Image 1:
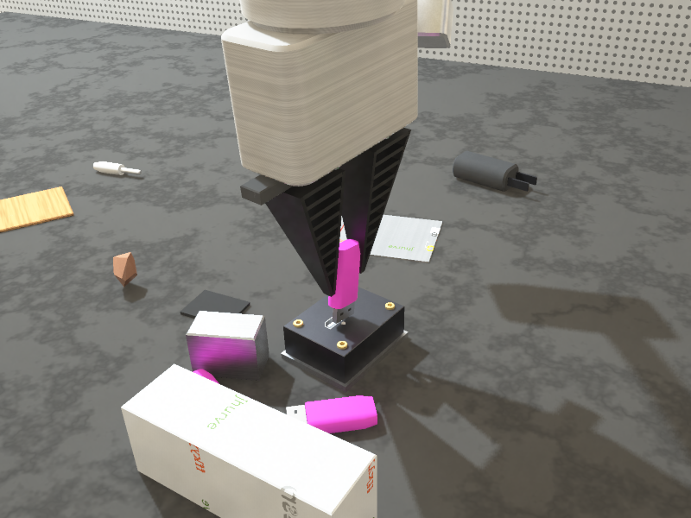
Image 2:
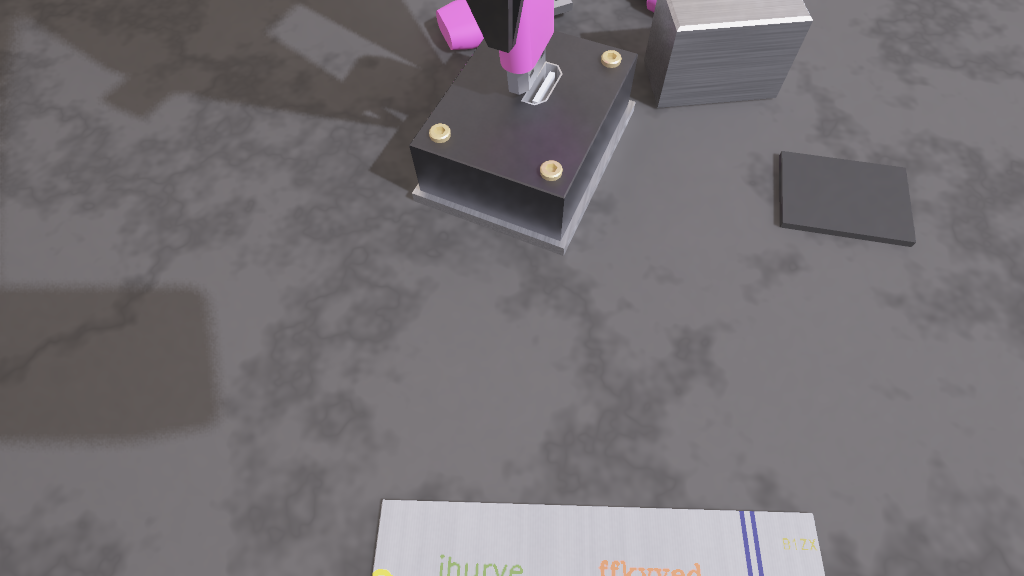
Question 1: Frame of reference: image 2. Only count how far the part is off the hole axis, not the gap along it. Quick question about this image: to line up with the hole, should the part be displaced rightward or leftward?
It should be displaced rightward.
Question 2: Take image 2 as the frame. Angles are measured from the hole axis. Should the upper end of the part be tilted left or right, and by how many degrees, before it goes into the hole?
Right, 2.7 degrees
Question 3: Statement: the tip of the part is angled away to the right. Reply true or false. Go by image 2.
true
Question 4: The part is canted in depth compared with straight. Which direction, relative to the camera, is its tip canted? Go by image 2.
Away from the camera
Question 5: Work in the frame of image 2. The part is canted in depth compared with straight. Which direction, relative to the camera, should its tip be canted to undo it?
Toward the camera
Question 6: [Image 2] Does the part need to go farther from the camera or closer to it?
Closer to the camera, by 0.7 mm.
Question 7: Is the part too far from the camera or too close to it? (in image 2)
Too far from the camera, by 0.7 mm.
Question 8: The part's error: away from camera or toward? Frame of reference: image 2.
Away from the camera.
